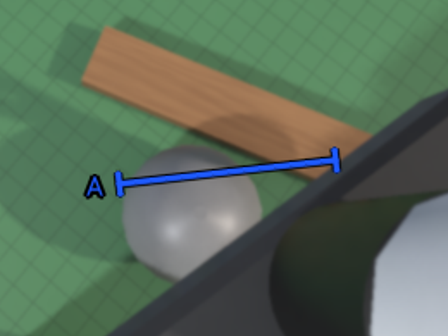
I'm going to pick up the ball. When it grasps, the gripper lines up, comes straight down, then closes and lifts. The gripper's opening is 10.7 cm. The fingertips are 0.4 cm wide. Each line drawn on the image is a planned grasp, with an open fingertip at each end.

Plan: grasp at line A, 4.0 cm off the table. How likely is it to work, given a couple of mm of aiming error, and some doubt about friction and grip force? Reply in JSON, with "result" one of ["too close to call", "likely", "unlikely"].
{"result": "unlikely"}
